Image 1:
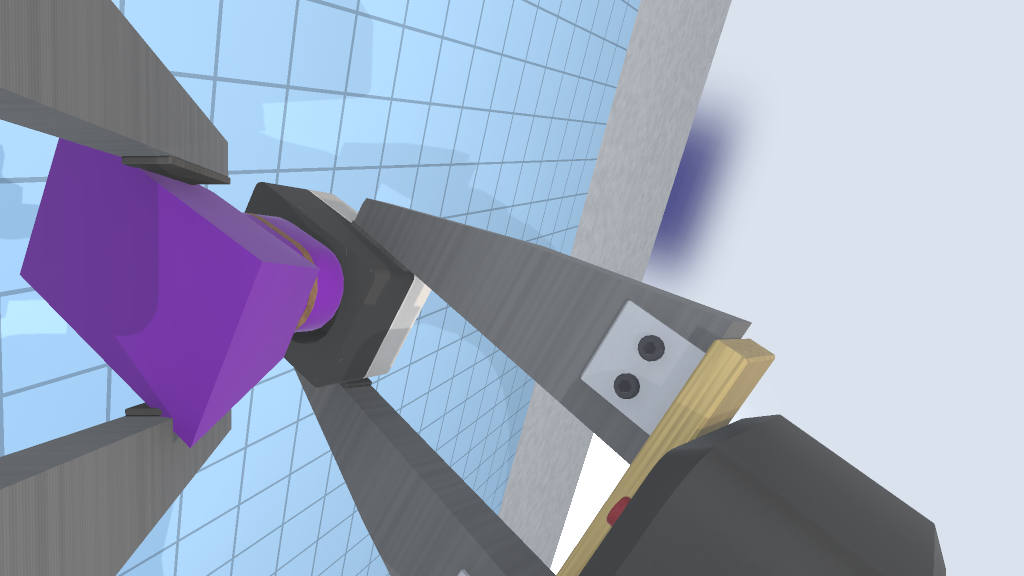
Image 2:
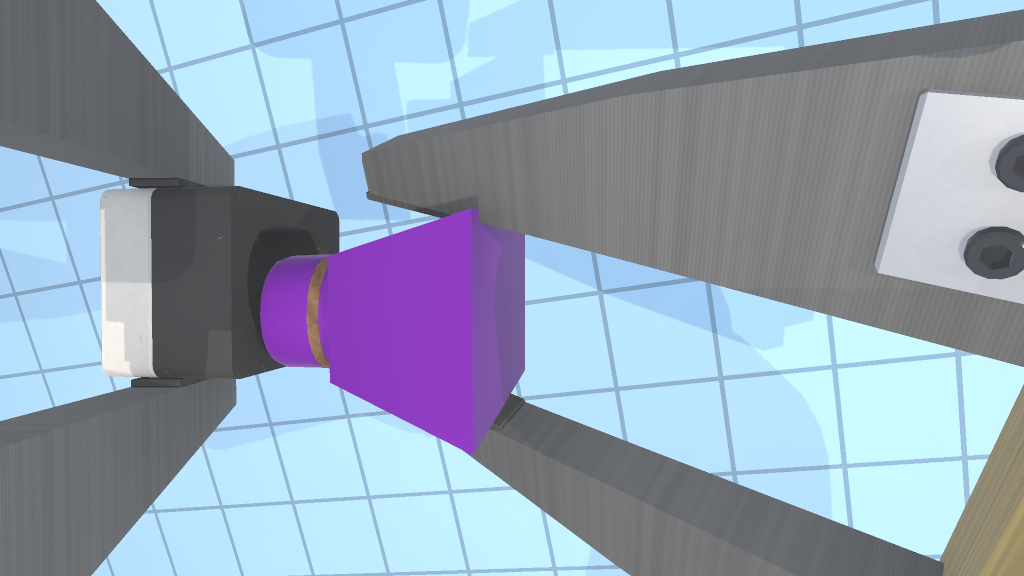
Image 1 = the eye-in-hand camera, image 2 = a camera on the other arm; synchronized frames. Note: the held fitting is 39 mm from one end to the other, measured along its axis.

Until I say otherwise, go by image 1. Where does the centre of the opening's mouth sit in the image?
[288, 282]
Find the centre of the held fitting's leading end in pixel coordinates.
[295, 273]
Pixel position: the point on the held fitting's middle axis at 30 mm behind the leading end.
[171, 270]
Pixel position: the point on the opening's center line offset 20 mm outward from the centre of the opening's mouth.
[213, 282]
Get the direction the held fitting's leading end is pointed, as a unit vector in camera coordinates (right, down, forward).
[0.46, 0.00, 0.89]
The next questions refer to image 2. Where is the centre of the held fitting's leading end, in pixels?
[301, 307]
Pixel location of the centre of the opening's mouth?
[294, 282]
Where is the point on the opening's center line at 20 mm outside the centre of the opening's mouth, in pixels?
[393, 282]
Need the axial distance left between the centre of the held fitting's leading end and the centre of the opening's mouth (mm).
3.3 mm
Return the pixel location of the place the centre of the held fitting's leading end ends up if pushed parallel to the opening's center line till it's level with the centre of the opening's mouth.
[285, 307]
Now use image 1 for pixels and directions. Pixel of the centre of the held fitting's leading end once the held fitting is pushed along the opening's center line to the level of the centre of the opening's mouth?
[306, 273]
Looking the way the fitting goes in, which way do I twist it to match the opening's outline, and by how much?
Clockwise, 3.5°
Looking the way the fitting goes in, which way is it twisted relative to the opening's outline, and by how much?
Counterclockwise, 3.5°
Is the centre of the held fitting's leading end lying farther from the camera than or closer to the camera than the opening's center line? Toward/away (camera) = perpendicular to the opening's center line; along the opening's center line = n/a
closer
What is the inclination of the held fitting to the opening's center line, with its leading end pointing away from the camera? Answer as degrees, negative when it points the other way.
0.4
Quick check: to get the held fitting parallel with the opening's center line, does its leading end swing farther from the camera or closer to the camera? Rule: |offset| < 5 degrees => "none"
none
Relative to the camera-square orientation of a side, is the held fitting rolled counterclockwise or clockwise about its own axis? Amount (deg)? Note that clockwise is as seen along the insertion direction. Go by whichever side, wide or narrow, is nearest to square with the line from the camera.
clockwise, 27.3 degrees
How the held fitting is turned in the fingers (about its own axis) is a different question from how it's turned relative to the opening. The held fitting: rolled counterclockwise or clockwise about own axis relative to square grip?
clockwise
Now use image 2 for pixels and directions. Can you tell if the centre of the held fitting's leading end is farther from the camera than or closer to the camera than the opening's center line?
closer
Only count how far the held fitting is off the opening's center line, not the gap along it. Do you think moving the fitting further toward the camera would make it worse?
Yes
